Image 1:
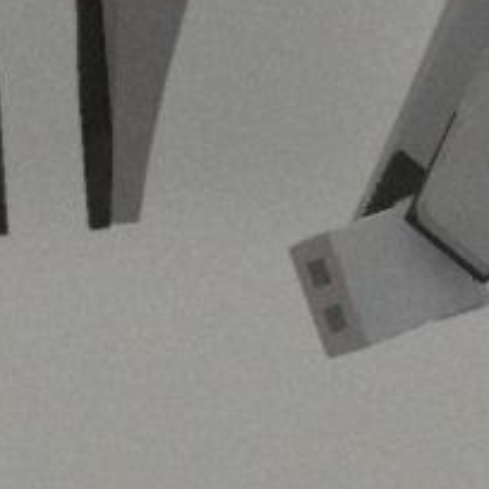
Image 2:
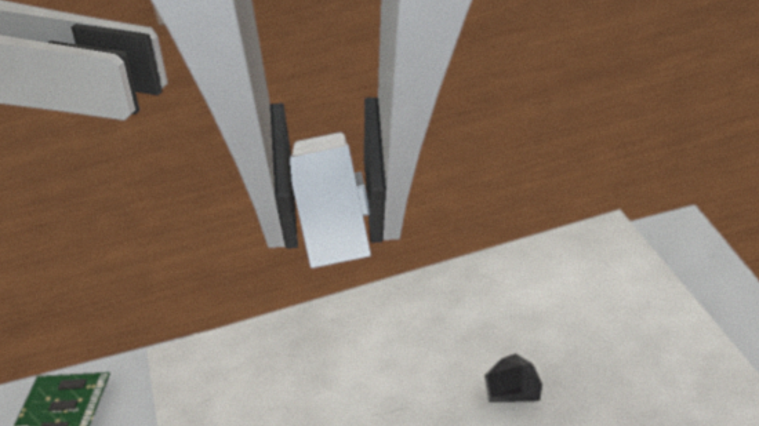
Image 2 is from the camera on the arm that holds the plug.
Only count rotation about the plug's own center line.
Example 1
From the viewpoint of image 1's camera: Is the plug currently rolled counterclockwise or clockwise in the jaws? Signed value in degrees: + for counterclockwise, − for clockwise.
-7.9
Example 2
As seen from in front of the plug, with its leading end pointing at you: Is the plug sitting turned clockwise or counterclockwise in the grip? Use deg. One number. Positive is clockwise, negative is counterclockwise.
7.9
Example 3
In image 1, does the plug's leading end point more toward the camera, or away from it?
toward
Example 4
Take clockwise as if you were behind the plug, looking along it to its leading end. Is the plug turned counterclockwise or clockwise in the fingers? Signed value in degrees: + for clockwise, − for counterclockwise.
-7.9
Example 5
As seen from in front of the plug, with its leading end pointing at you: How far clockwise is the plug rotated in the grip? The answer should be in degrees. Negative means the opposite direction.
7.9
